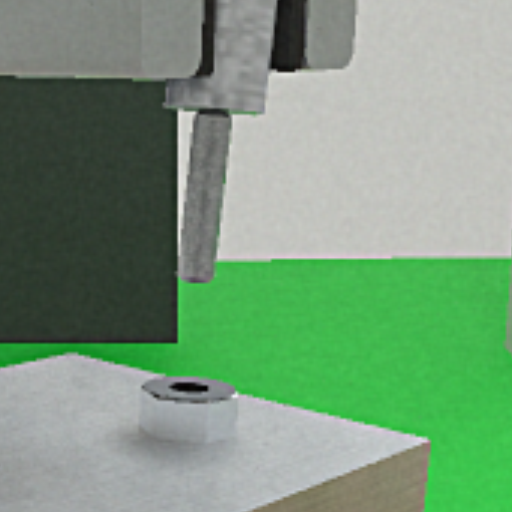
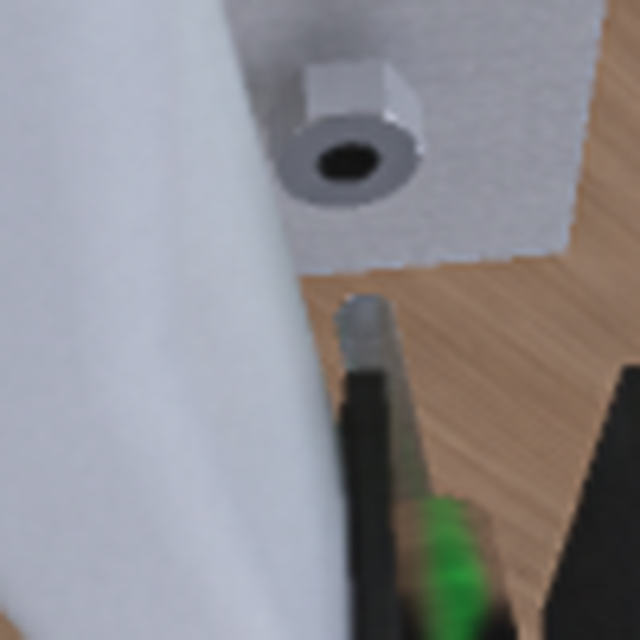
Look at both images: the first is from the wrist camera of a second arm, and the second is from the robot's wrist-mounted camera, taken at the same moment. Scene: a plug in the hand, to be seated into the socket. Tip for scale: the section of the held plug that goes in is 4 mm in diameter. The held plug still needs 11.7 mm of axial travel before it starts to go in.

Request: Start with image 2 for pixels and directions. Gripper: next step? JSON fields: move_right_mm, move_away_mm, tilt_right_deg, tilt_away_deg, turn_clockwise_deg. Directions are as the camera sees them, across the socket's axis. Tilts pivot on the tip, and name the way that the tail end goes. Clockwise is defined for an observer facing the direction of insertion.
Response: {"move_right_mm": 0.0, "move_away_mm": 0.1, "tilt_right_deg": -6, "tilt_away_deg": 0, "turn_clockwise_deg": 0}

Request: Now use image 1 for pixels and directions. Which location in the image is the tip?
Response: (194, 282)

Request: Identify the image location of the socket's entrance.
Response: (189, 387)

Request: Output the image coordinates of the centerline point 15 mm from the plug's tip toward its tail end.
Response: (210, 139)

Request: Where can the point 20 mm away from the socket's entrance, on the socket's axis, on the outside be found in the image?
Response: (199, 204)

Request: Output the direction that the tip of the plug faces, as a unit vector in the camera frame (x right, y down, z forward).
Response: [-0.08, 0.98, 0.16]

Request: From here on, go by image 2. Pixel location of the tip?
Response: (361, 305)

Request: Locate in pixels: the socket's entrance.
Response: (348, 162)

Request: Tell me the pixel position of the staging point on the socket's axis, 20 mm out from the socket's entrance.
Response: (371, 414)

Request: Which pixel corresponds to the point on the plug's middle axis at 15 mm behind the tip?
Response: (403, 499)

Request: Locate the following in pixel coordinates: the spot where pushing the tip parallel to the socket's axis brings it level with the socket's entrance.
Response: (348, 161)

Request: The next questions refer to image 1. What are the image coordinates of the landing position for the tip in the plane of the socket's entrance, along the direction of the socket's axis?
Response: (188, 387)
